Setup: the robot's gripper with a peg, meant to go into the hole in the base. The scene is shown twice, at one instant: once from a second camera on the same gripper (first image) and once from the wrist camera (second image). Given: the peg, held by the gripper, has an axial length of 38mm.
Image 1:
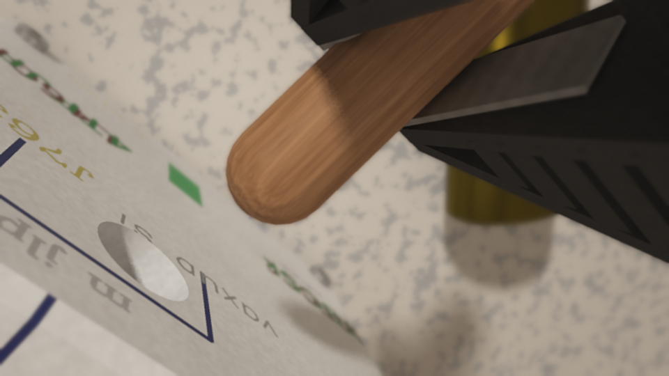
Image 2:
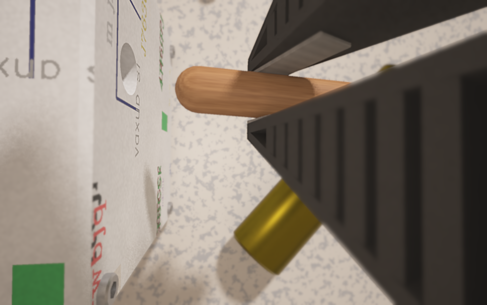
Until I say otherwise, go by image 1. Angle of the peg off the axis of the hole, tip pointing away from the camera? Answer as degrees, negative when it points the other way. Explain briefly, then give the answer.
If it were straight, the peg would be seen about 81° from end-on
It's seen about 81° from end-on
Its tail end leans 81 - 81 = 0°
=> 0

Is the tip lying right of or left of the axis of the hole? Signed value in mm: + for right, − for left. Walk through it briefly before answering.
Tip at [242, 208], hole at [144, 260]
Gap along the axis ≈ 9.2 mm
Pushed straight in, it lands at [173, 280]
Its miss has a component of 34.7 px right
Scale that way ≈ 11.16 px/mm
Offset = 34.7 / 11.16 = 3.1 mm
=> 3.1

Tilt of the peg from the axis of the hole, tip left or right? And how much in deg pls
left, 3 deg

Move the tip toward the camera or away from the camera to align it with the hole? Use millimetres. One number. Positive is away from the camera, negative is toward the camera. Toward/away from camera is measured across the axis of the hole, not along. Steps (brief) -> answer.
Image 1: tip at [242, 208], hole at [144, 260]
Image 2: tip at [175, 87], hole at [129, 69]
Let g be the gap along the axis, d the offset away from image 1's camera, and s the offset to the right in image 1
s ≈ 3.1 mm
In image 1 it looks 8.9 mm out along the axis: 0.94 g + 0.33 d - 0.01 s = 8.9
In image 2 it looks 3.1 mm across the axis (down is positive): 0.56 d + 0.83 s = 3.1
Solving: g = 9.2 mm, d = 0.9 mm
=> -0.9
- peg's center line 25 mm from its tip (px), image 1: [439, 17]
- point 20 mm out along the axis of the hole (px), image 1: [299, 97]
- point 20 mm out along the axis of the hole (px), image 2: [227, 75]
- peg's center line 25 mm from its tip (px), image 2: [290, 98]
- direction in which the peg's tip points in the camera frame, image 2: [-0.99, -0.06, -0.13]
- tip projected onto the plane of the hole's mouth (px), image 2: [129, 85]

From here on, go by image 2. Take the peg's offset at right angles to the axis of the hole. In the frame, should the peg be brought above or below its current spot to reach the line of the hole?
Above
